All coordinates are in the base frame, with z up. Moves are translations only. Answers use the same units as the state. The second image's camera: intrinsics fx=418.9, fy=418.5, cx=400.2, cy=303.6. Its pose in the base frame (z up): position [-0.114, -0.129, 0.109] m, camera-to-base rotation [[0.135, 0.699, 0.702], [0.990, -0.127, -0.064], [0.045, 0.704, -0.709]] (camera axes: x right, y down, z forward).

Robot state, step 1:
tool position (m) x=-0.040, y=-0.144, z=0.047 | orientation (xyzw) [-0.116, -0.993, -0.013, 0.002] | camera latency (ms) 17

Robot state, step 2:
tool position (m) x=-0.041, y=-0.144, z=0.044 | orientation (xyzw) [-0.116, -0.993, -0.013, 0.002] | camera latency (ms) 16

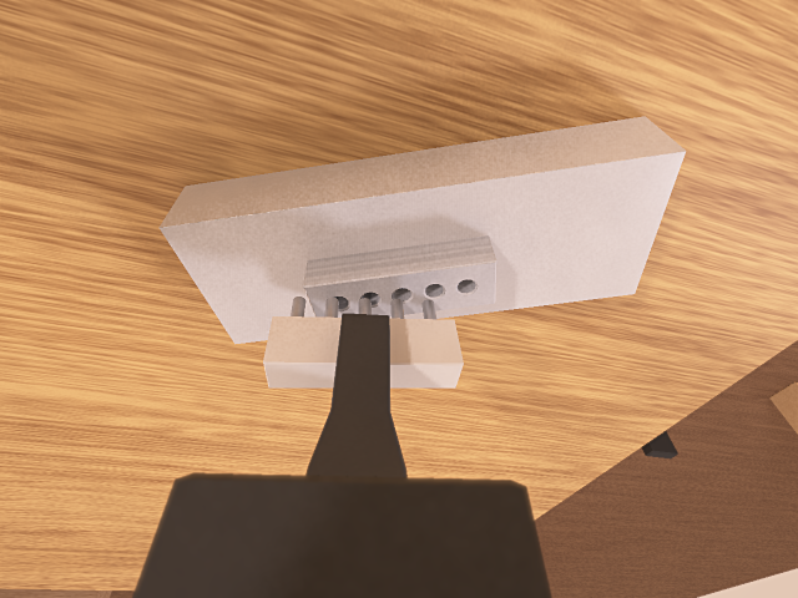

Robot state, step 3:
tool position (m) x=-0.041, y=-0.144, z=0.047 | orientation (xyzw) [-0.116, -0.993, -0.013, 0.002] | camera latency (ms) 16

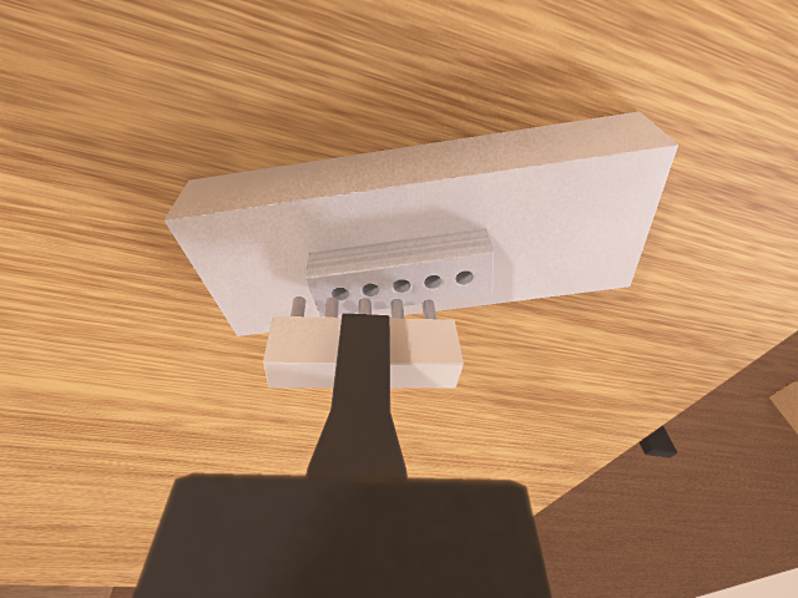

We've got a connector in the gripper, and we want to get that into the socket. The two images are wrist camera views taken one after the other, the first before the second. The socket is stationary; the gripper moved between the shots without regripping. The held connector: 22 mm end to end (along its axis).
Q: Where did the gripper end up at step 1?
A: x=-0.040, y=-0.144, z=0.047
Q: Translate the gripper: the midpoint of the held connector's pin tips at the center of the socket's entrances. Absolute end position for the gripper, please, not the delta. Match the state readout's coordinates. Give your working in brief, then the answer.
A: Now at x=-0.041, y=-0.144, z=0.047
Move by x=0.000, y=0.010, z=-0.004
x: -0.041 + 0.000 = -0.041
y: -0.144 + 0.010 = -0.134
z: 0.047 - 0.004 = 0.043
=> x=-0.041, y=-0.134, z=0.043
